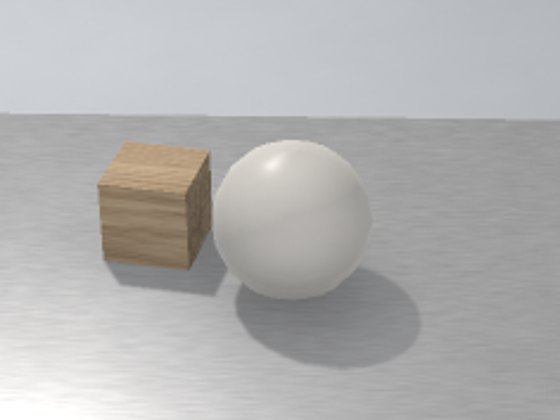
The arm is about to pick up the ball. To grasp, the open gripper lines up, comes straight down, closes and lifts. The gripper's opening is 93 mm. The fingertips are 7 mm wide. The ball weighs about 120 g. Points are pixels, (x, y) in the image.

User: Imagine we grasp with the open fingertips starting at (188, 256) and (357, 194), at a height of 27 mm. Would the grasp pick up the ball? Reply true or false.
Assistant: true
